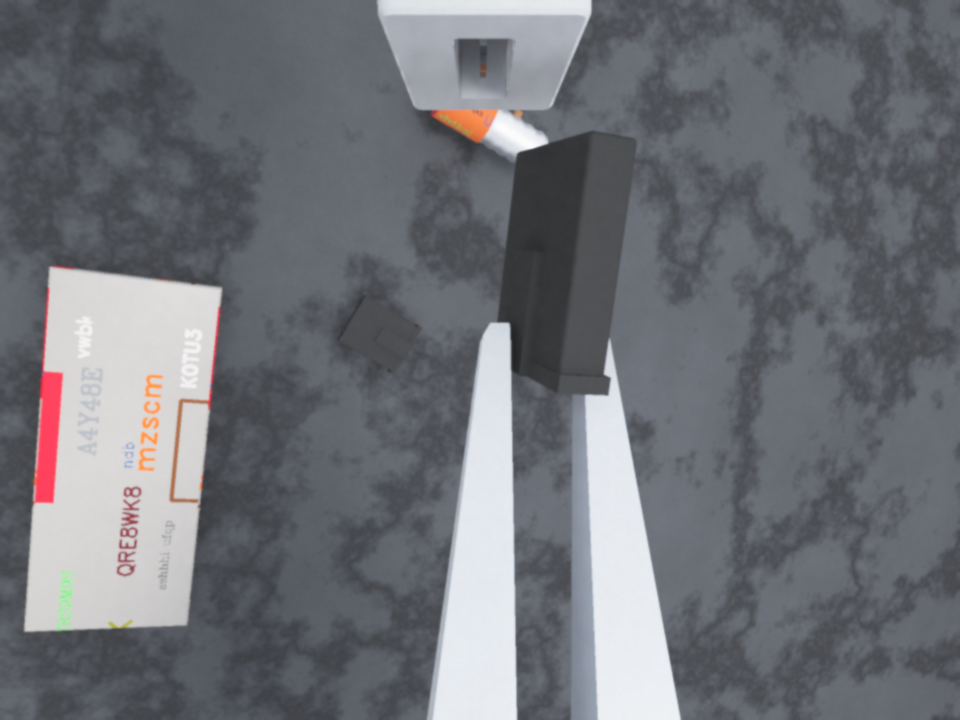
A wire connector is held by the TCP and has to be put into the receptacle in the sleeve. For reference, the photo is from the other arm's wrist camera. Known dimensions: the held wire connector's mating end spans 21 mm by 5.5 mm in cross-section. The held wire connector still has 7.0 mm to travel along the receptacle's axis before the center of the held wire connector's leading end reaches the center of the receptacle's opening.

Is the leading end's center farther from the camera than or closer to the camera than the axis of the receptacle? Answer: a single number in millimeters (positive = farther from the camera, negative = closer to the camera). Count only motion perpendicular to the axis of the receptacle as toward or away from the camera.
4.2
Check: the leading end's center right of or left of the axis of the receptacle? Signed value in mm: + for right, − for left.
9.7
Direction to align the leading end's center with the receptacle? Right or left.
left
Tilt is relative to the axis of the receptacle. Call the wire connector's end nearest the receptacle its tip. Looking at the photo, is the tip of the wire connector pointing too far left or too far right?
It's pointing too far right.
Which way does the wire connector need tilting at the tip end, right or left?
Left
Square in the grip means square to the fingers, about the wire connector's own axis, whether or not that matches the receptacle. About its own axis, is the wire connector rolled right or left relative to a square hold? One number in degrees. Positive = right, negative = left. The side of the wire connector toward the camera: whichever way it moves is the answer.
14.5
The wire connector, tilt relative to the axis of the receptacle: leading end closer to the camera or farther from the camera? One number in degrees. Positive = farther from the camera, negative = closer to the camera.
-1.6
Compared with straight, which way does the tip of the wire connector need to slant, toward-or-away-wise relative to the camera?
Away from the camera
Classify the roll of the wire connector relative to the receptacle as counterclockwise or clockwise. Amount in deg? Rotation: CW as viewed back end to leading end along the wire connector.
clockwise, 18.1°
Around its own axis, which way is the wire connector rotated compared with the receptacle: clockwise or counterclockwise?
clockwise
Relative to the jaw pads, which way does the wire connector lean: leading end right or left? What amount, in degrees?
right, 5.3°
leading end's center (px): [570, 145]
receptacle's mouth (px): [483, 72]
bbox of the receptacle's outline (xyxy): [452, 38, 515, 98]
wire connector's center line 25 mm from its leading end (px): [543, 359]
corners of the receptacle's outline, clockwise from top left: [452, 38], [515, 38], [506, 98], [459, 98]
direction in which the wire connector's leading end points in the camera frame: [0.11, -0.98, -0.16]
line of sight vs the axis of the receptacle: 74.1°
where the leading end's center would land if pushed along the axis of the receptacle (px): [571, 82]
